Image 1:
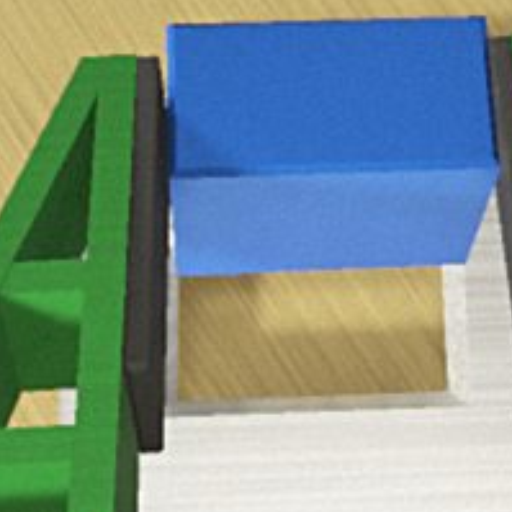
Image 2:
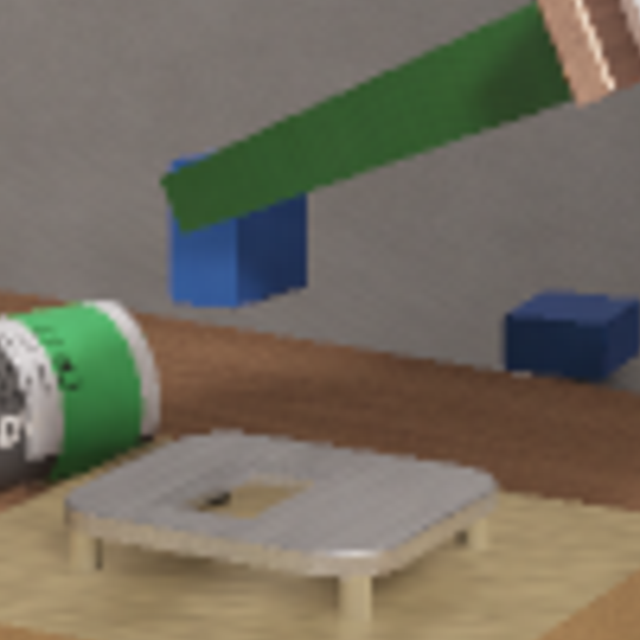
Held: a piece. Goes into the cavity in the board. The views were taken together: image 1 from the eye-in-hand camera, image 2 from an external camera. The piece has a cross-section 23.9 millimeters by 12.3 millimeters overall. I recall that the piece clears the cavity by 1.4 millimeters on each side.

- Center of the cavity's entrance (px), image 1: (311, 316)
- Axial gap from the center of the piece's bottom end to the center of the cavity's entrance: 31.9 mm
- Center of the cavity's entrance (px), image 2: (246, 486)
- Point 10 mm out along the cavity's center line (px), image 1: (308, 290)

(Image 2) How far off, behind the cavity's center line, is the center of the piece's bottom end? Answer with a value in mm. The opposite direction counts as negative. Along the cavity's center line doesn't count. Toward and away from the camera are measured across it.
2.1

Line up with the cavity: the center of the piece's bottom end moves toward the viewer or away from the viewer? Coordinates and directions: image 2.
Toward
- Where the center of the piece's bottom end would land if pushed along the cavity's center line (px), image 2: (242, 482)
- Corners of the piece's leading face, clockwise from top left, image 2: (176, 304), (244, 283), (303, 288), (236, 309)
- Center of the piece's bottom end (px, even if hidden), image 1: (318, 202)
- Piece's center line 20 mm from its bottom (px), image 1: (329, 110)
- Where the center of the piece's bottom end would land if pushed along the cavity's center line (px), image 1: (325, 299)
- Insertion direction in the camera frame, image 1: [-0.01, 0.37, 0.93]

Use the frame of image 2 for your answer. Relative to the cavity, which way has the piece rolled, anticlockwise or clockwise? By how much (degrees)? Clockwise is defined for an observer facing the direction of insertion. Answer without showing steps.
Anticlockwise, 1 deg

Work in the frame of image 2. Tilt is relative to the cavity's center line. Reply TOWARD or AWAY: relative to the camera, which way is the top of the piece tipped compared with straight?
AWAY
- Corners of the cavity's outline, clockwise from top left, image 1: (175, 247), (442, 238), (449, 387), (175, 397)
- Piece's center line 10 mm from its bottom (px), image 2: (239, 235)
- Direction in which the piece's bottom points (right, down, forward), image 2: [0.02, 0.97, 0.22]
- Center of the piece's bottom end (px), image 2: (240, 296)

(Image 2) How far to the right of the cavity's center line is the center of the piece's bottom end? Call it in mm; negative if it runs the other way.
-0.6

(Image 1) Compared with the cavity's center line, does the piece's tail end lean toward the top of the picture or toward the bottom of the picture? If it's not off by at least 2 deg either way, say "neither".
Up

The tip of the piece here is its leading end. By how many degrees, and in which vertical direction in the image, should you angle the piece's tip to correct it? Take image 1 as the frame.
3° up
